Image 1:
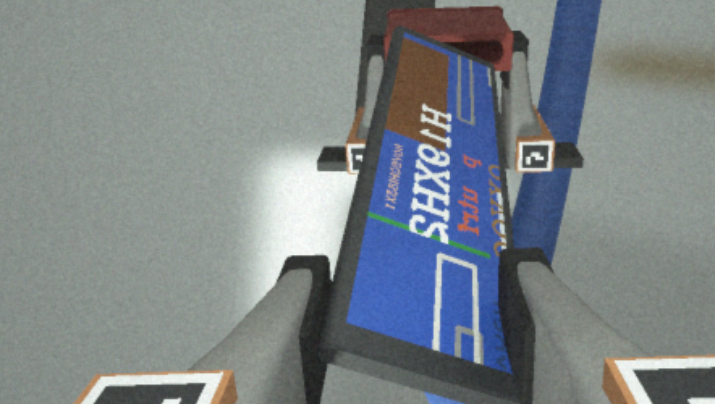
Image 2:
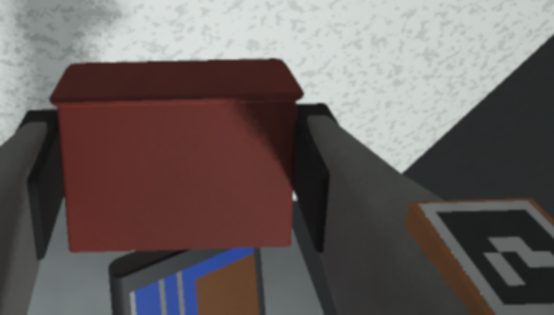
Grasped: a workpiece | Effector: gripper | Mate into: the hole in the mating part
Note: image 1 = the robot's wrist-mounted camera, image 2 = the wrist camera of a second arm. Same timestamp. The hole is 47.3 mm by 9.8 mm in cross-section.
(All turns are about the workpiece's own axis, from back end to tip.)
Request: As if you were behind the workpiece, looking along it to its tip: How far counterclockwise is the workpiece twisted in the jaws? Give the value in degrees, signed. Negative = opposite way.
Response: -25

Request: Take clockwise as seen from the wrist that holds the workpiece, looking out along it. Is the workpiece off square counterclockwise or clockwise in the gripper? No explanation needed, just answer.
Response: clockwise

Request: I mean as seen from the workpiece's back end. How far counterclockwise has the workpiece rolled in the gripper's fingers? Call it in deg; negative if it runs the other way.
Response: -25

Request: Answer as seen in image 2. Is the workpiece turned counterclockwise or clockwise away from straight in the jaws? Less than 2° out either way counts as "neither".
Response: counterclockwise
